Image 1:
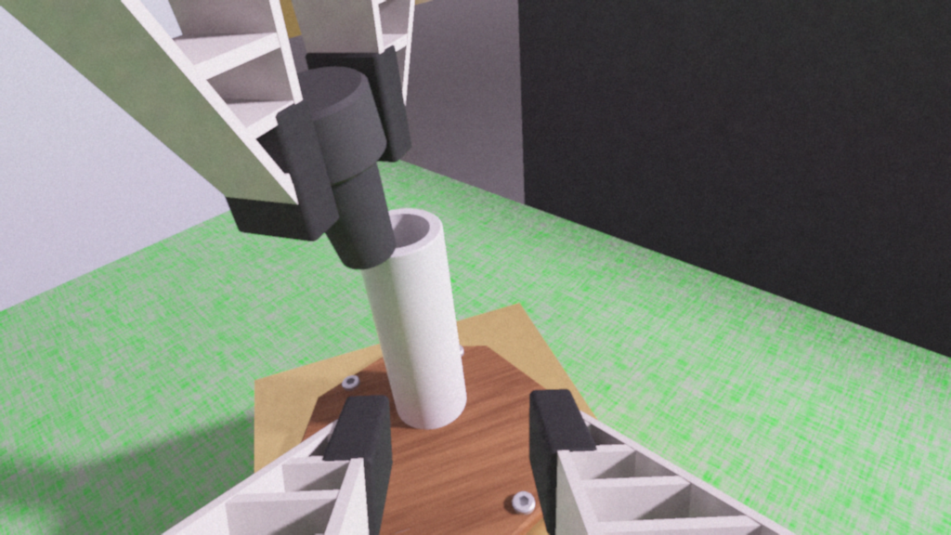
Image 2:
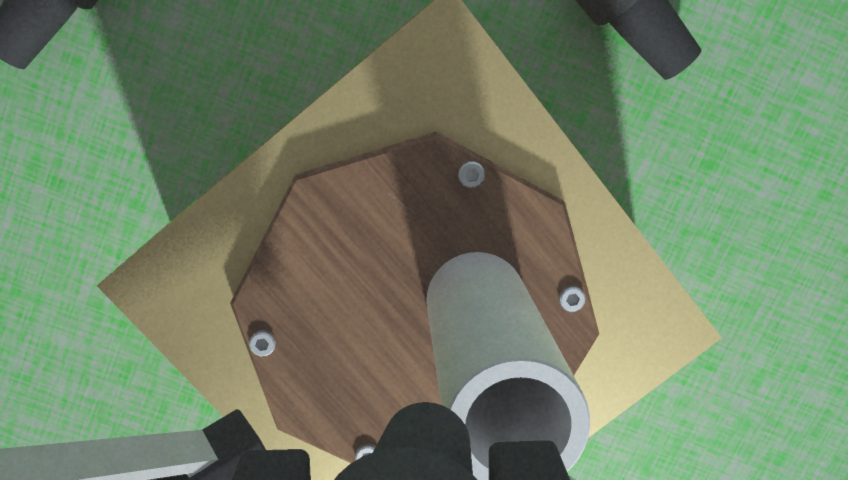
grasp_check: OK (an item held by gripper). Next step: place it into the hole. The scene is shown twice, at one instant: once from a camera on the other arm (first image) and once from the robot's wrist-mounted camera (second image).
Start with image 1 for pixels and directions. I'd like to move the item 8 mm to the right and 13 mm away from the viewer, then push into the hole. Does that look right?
Not yet. Tilt the item's back end 6 degrees to the right and 5 degrees away from the viewer, pivoting on its leading end. Then make that move, and guide it straight in.

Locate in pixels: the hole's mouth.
[397, 230]

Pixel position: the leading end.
[368, 250]

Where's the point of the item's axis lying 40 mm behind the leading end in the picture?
[307, 96]

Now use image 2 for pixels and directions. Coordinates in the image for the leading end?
[426, 442]

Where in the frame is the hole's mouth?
[518, 427]

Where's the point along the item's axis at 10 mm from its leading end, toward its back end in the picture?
[420, 471]

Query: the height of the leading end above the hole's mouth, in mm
4 mm

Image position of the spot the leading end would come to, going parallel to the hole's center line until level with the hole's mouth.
[425, 432]

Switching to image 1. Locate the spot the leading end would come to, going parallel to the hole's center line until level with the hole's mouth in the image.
[371, 262]

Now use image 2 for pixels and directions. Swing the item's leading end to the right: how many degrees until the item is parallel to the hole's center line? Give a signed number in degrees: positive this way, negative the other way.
-7

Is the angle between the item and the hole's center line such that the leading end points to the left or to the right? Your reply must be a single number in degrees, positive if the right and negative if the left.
7
